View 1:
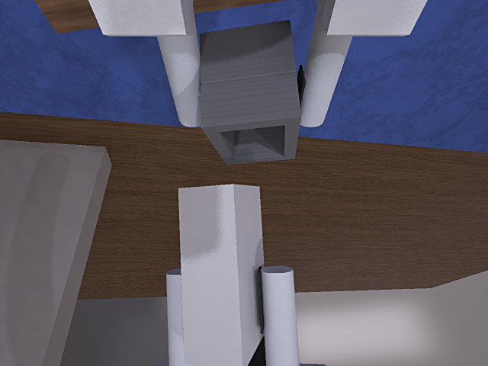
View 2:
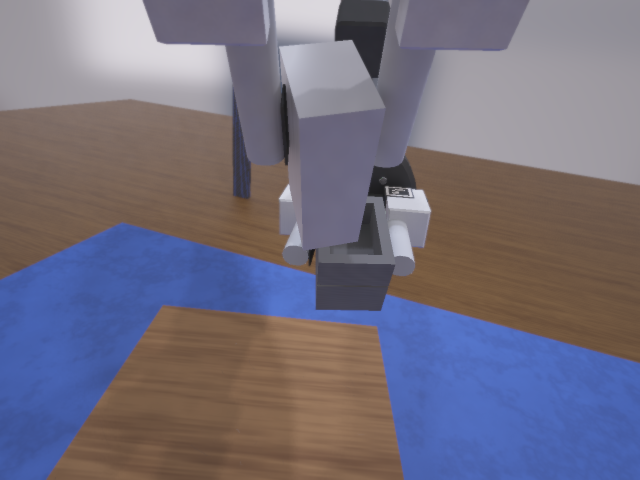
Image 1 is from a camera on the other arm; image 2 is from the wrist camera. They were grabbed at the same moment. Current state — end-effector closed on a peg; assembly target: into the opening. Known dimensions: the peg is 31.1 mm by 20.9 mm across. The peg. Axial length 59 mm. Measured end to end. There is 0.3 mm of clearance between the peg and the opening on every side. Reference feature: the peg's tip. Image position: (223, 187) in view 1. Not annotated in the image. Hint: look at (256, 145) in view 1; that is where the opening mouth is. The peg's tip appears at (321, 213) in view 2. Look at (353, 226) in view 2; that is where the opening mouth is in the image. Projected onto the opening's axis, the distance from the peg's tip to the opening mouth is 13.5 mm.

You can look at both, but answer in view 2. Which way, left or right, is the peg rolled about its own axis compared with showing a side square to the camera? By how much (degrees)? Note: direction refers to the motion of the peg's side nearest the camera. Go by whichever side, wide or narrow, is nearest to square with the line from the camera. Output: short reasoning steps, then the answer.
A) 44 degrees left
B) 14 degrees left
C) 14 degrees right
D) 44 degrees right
Across its leading end, its midline runs from (295, 217) to (347, 209)
Square to the camera, that would run from (295, 211) to (348, 214)
So it's rolled about 14° right
Answer: C
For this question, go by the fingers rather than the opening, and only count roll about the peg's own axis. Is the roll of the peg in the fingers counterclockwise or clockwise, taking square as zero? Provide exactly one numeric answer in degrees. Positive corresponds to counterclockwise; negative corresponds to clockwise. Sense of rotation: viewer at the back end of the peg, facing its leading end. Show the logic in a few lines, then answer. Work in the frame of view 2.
Across its leading end, its midline runs from (295, 217) to (347, 209)
Square in the fingers, that would run from (295, 212) to (348, 213)
So it's rolled about 12° counterclockwise
Answer: 12
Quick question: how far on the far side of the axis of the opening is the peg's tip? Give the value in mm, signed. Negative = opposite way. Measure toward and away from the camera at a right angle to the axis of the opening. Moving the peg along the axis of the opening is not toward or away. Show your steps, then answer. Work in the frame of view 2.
View 2: leading end at (321, 213), opening at (353, 226)
View 1: leading end at (223, 187), opening at (256, 145)
Let g be the gap along the axis, d the offset away from view 2's camera, and s the offset to the right in view 2
s ≈ -13.6 mm
In view 2 it looks 3.4 mm out along the axis: 0.71 g + 0.7 d + 0.04 s = 3.4
In view 1 it looks 15.2 mm out along the axis: 0.93 g - 0.35 d + 0.02 s = 15.2
Solving: g = 13.6 mm, d = -8.1 mm
Answer: -8.1
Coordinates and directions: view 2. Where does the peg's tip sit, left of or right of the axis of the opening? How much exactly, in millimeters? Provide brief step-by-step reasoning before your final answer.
Leading end at (321, 213), opening at (353, 226)
Gap along the axis ≈ 13.5 mm
Pushed straight in, it lands at (320, 236)
Its miss has a component of 31.8 px left
Scale that way ≈ 2.33 px/mm
Offset = 31.8 / 2.33 = 13.6 mm
Answer: 13.6 mm left
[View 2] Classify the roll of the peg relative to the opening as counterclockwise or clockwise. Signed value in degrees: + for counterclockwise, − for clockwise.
12
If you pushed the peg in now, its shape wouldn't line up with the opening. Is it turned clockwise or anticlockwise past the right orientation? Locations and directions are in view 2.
It's turned anticlockwise past it.
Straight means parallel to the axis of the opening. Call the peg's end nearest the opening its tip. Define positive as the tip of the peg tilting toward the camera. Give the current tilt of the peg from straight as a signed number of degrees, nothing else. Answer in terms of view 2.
-10
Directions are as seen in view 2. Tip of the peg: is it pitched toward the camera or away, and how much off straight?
Away, 10°
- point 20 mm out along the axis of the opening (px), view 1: (259, 198)
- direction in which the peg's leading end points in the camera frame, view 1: [-0.05, -1.00, 0.08]
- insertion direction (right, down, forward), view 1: [-0.05, -0.97, 0.25]
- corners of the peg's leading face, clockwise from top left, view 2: (289, 187), (338, 180), (357, 241), (303, 250)
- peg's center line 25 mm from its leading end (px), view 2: (323, 168)
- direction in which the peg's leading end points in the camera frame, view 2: [-0.02, 0.56, 0.83]
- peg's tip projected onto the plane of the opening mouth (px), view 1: (222, 154)
